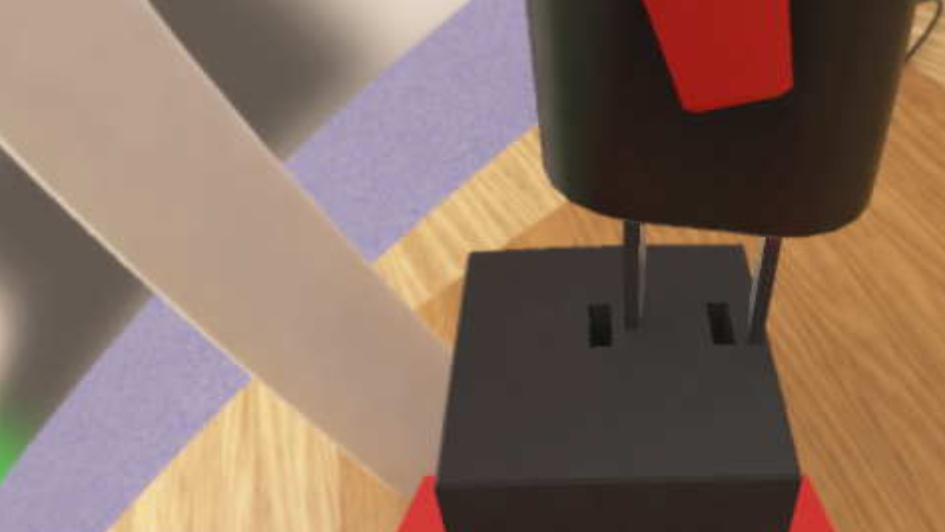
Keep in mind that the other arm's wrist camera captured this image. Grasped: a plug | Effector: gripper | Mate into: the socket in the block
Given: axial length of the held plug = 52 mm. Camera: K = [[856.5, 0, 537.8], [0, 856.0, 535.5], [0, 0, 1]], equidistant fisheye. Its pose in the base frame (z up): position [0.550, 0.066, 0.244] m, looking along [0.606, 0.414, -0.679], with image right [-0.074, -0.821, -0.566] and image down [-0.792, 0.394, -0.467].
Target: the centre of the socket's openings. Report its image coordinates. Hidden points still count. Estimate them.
[660, 323]

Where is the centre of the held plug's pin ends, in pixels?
[695, 316]

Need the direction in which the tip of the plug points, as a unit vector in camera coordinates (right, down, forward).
[0.08, 0.45, 0.89]

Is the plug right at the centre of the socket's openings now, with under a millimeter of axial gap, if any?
yes

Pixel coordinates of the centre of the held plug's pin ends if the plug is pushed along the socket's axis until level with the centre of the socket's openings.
[694, 323]

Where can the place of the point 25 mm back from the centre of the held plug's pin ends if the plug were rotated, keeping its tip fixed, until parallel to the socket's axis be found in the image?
[706, 96]

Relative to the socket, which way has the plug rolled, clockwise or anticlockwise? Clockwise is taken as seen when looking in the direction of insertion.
clockwise

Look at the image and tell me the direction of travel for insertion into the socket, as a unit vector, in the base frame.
[0.00, 0.51, -0.86]

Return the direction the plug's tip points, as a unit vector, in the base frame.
[0.17, 0.48, -0.86]

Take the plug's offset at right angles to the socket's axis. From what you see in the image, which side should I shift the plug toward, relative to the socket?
The left

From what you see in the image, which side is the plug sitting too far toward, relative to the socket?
The right

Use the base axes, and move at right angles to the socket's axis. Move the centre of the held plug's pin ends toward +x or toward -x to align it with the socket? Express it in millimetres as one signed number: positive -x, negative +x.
-0.4

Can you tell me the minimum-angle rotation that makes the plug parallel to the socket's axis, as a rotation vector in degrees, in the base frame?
[1, 9, 5]

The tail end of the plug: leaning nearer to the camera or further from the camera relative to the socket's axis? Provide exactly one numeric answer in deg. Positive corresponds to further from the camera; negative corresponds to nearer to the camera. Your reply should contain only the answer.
-10
